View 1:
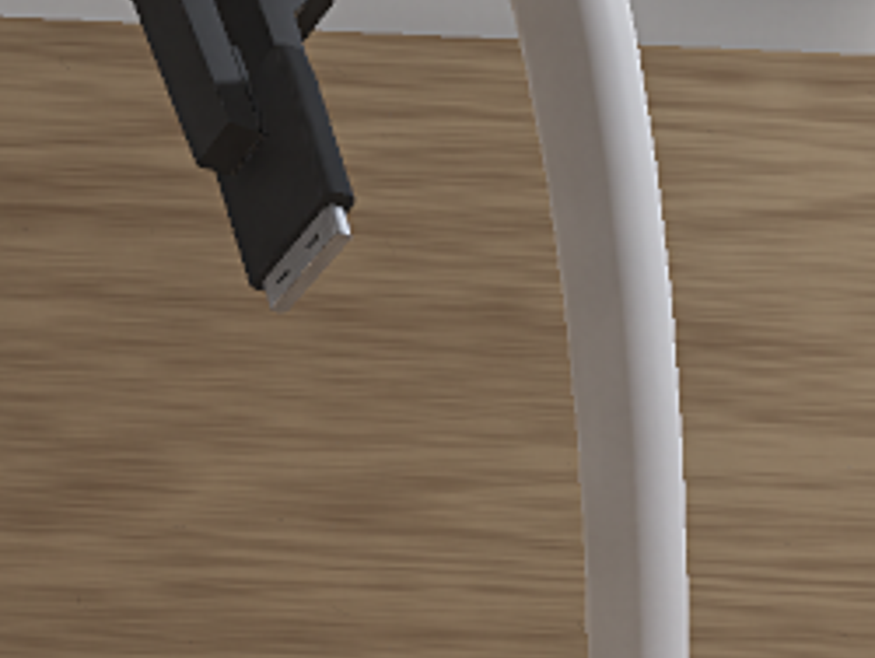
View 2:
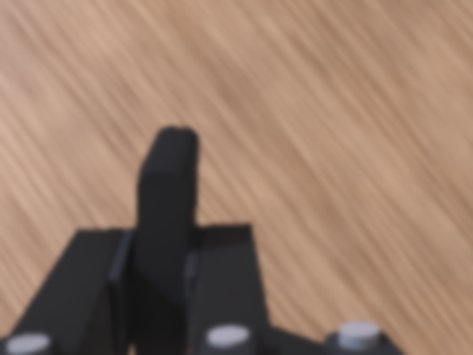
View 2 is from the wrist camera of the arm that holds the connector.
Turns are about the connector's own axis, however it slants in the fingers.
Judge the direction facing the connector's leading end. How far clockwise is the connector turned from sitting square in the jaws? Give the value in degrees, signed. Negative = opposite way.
-4.6
